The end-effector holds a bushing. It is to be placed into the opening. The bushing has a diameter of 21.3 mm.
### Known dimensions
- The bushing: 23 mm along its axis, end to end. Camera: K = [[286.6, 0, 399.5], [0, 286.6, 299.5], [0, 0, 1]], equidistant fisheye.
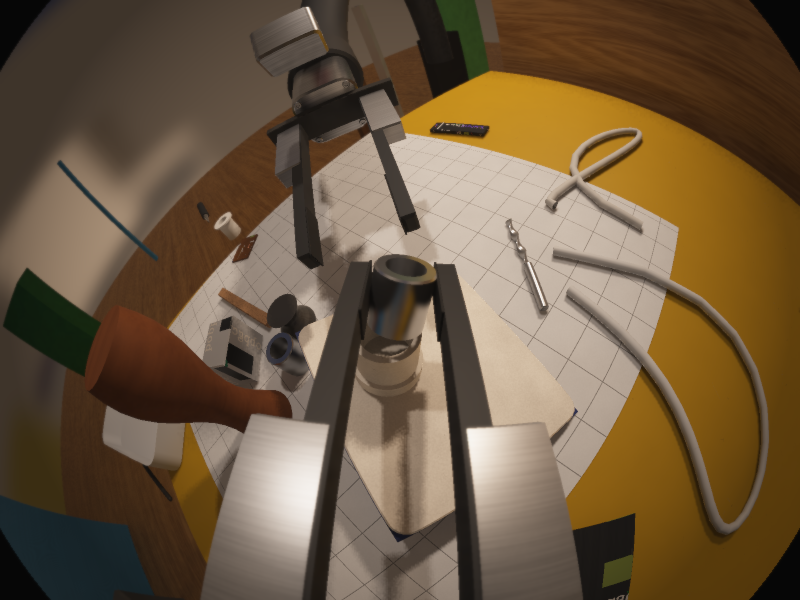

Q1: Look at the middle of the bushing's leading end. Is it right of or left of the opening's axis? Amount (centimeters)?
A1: Right, 0.36 cm
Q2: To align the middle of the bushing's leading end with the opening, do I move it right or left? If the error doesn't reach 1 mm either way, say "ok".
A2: Left
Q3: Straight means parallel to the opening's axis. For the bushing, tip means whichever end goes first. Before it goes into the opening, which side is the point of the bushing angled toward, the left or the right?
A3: It's angled toward the left.
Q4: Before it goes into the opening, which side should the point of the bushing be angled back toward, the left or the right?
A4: It should be angled back toward the right.
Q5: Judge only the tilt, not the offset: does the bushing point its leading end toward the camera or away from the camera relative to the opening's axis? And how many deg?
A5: Toward, 16 degrees
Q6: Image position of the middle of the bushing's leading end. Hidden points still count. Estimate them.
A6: (395, 321)
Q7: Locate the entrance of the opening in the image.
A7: (385, 331)
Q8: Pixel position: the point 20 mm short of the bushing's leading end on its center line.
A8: (405, 273)
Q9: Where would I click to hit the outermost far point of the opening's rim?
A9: (385, 309)
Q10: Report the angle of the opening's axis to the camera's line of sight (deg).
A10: 35 degrees
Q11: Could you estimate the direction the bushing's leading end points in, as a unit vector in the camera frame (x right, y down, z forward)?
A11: [-0.17, 0.84, 0.52]
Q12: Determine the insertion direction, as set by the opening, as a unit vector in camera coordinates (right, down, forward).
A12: [-0.01, 0.66, 0.75]
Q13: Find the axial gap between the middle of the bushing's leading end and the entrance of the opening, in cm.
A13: 0.58 cm
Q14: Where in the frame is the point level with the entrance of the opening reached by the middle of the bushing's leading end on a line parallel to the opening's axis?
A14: (395, 330)
